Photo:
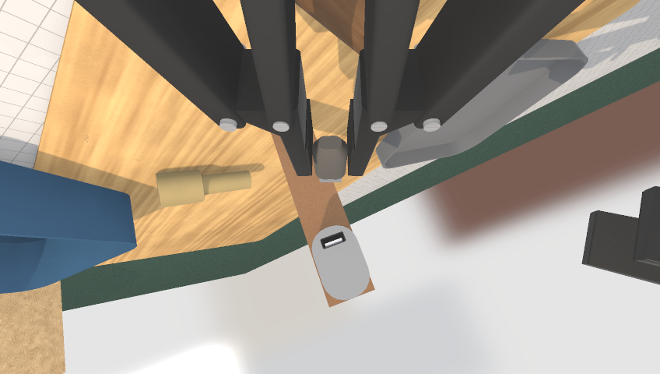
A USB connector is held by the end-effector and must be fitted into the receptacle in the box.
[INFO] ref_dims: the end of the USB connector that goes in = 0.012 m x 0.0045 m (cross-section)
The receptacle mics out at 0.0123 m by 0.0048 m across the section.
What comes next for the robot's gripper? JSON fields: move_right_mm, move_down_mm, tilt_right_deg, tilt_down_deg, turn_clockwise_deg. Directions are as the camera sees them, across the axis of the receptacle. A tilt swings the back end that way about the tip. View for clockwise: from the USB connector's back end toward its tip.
{"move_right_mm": 1.3, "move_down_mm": 33.3, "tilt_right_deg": 0, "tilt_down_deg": 0, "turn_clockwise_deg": -20}
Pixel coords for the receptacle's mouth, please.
(333, 240)
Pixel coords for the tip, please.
(330, 178)
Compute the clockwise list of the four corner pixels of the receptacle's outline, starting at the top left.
(320, 239), (342, 232), (345, 240), (323, 248)
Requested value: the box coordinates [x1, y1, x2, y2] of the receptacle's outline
[320, 232, 345, 248]
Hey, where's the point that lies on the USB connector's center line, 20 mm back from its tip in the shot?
(330, 164)
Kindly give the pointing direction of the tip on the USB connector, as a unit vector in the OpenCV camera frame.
[0.01, 0.32, 0.95]
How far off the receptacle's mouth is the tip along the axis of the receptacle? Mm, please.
Can't tell exactly from nearly end-on: roughly 2 to 19 mm. A look from the side would help.
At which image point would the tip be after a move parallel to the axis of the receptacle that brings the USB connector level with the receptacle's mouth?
(330, 182)
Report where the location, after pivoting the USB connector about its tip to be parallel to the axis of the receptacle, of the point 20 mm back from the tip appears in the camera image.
(330, 164)
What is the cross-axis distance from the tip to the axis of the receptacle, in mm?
33.3
